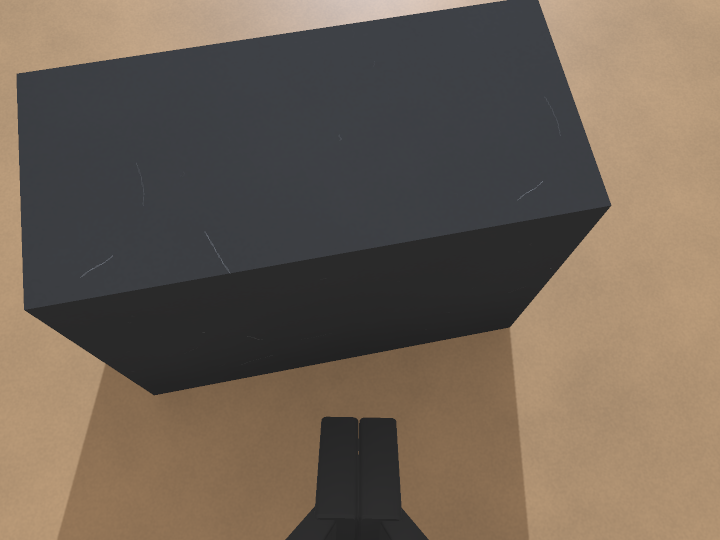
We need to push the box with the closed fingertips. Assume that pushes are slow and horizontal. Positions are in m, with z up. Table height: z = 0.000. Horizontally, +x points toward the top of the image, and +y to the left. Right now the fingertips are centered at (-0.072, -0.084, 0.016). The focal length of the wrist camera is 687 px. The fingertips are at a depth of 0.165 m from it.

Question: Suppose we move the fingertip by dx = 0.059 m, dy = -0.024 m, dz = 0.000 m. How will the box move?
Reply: It slides, and turns counterclockwise by about 35° (seen from above).

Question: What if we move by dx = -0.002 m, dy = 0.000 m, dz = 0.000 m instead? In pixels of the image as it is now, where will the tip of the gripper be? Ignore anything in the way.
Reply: (357, 459)
